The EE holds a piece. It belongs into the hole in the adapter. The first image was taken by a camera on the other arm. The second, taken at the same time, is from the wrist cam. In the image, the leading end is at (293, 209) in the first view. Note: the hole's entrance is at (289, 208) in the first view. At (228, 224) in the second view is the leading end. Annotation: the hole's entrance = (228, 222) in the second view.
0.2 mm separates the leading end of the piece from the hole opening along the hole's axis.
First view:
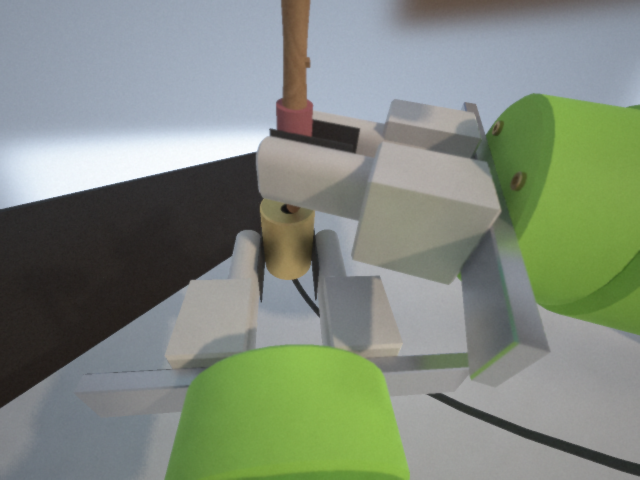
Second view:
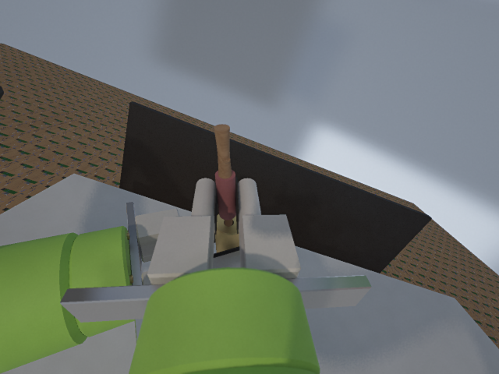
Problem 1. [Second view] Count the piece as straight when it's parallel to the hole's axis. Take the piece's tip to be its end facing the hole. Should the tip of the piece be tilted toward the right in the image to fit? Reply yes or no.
no
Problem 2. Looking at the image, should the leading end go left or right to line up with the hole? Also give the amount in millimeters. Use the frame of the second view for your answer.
0 mm
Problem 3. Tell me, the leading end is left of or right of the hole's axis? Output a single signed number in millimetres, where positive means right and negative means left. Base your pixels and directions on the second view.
0
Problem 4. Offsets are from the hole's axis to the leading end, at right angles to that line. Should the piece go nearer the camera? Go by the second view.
No
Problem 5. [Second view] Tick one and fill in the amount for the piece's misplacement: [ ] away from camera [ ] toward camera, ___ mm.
Toward camera, 2 mm
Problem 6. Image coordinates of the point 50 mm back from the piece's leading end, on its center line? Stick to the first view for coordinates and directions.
(294, 92)
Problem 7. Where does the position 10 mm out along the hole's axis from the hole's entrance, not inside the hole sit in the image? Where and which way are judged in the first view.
(289, 190)
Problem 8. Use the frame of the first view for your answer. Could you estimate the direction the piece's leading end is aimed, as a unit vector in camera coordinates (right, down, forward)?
[-0.08, 0.66, 0.75]
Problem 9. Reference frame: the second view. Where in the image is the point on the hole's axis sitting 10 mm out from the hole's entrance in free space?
(228, 213)
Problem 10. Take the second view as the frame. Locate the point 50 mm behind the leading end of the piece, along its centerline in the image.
(224, 169)
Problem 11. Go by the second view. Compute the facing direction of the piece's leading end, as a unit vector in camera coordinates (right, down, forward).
[-0.02, 0.76, 0.65]
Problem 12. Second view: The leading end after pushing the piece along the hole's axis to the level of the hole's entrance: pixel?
(228, 224)
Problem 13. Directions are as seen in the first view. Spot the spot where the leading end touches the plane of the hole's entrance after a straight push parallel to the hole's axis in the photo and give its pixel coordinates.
(293, 210)
